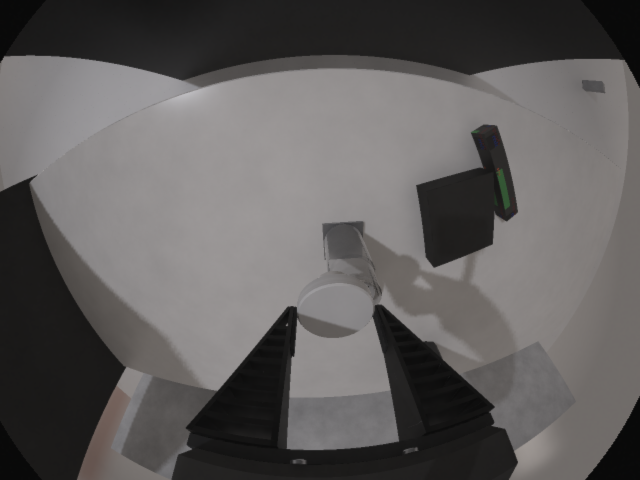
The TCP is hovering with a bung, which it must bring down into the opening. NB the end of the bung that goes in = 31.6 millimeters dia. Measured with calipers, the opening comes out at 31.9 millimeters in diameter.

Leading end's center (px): (333, 285)
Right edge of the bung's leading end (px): (351, 282)
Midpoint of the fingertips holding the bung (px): (335, 310)
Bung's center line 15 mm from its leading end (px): (334, 301)
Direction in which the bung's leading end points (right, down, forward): [0.00, -0.46, 0.89]
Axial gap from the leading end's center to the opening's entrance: 7.5 mm
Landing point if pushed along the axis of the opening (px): (332, 279)

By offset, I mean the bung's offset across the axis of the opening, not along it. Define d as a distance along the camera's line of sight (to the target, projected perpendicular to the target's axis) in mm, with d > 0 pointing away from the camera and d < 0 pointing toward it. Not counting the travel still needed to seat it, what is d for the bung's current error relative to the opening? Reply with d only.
-22.1

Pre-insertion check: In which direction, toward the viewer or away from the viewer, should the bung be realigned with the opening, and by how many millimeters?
Away from the viewer, 22.1 mm

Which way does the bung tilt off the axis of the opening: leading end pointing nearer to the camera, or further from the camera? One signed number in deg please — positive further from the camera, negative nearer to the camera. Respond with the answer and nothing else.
0
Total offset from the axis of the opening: 26.8 mm
